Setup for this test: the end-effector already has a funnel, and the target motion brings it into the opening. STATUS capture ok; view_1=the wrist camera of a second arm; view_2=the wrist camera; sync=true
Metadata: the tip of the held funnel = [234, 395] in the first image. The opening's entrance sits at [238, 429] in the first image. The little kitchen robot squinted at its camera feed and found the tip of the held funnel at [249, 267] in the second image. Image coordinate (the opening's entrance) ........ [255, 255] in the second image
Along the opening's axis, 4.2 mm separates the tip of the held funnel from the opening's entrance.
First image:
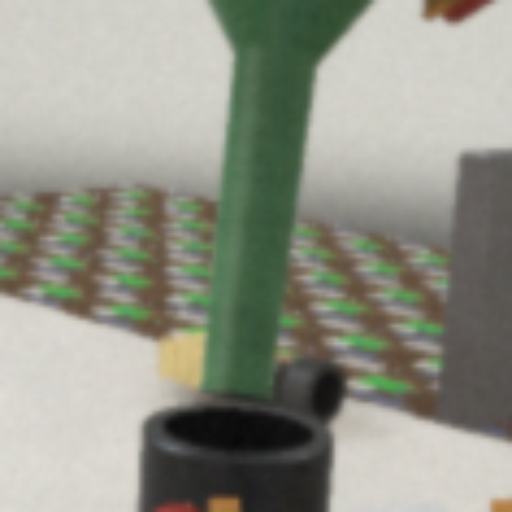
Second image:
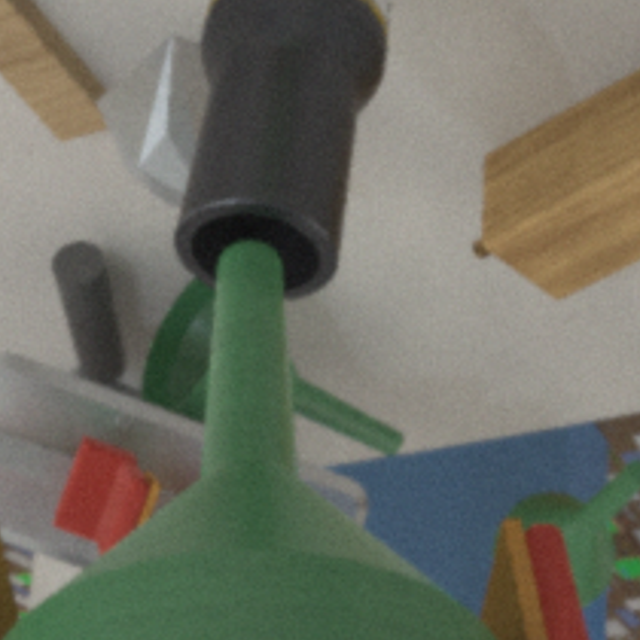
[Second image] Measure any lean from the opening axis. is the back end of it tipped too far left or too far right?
right
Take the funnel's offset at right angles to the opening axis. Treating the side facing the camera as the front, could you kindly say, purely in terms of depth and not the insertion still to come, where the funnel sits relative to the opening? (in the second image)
In front of it
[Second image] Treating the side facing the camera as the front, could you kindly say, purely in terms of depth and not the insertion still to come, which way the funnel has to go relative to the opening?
Toward the back
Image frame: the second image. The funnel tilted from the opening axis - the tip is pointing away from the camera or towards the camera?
away
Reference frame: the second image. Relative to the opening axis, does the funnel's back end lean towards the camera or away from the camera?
towards
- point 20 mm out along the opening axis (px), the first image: [247, 288]
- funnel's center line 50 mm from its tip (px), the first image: [276, 52]
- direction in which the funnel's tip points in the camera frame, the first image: [-0.11, 0.97, -0.22]
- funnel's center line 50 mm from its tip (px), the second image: [249, 500]
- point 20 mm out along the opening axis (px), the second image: [235, 360]
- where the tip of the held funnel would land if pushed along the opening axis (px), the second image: [253, 246]
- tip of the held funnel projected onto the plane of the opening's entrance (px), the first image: [232, 424]
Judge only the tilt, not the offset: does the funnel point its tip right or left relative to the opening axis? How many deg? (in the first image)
left, 3 degrees
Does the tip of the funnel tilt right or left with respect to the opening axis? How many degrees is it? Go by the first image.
left, 3 degrees
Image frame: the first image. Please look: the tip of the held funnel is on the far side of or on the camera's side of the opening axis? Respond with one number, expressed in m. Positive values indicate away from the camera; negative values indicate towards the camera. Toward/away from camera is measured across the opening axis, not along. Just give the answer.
0.0022
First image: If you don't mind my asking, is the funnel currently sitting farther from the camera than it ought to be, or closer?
farther
